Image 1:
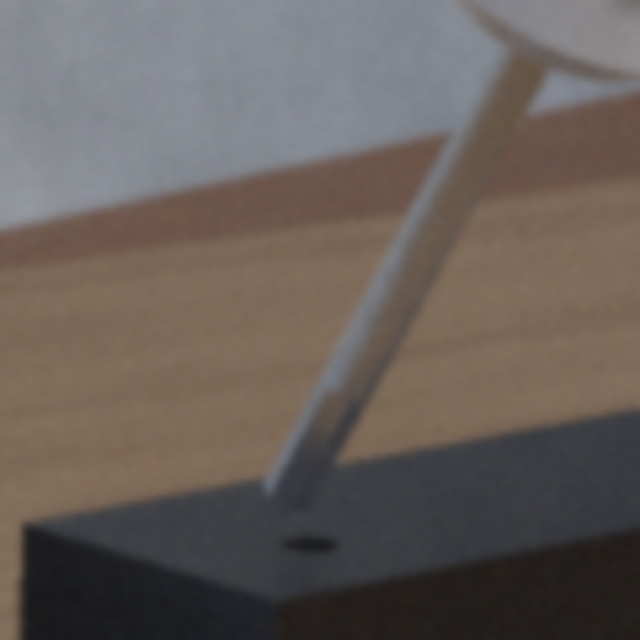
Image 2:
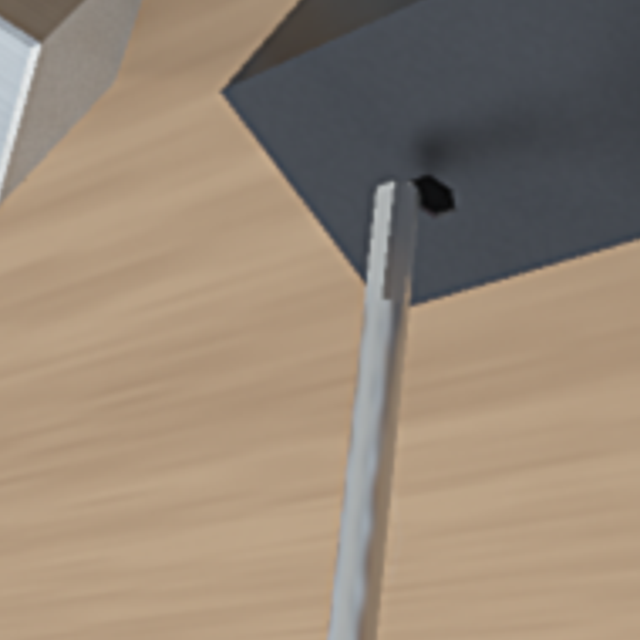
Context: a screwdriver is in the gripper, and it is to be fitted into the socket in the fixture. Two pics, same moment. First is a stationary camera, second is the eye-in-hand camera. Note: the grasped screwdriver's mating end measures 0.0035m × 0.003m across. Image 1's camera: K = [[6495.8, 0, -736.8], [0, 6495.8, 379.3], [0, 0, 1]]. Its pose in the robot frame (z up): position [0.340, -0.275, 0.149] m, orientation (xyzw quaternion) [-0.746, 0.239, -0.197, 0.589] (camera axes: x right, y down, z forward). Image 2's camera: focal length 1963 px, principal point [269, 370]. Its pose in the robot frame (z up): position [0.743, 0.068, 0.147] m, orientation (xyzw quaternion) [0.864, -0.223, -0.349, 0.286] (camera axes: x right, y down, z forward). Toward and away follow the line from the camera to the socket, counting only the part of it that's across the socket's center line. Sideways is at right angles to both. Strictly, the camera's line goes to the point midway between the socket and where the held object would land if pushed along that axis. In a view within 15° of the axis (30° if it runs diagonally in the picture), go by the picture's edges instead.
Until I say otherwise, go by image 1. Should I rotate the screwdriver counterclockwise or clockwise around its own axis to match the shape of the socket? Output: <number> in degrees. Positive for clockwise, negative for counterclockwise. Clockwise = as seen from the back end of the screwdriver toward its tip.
-3
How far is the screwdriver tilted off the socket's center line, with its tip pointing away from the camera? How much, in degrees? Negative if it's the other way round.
22
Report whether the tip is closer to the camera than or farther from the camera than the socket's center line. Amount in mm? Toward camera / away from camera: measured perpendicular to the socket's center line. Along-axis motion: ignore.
farther, 1.9 mm
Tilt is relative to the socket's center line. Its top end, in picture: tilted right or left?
right
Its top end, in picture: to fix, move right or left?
left
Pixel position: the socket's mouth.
[312, 544]
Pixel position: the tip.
[285, 499]
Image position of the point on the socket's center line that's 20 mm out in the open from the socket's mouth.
[327, 248]
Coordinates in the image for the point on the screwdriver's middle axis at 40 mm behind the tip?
[542, 27]
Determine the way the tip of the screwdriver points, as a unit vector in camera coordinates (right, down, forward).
[-0.31, 0.75, 0.58]
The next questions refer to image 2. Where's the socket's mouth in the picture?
[431, 196]
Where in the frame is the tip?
[398, 189]
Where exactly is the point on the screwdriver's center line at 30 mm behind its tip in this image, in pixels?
[359, 565]
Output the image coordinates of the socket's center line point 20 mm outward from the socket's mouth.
[313, 362]
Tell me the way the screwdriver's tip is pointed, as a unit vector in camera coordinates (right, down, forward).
[0.12, -0.93, 0.35]
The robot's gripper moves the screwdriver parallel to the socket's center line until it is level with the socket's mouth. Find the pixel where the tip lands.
[413, 170]
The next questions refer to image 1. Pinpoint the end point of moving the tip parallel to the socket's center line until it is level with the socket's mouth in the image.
[283, 535]
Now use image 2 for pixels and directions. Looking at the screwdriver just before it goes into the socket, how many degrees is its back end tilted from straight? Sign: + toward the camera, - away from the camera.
-13°
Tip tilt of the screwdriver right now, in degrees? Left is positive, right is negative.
+27°
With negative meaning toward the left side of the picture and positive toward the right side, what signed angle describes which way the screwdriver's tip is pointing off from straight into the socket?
-27°
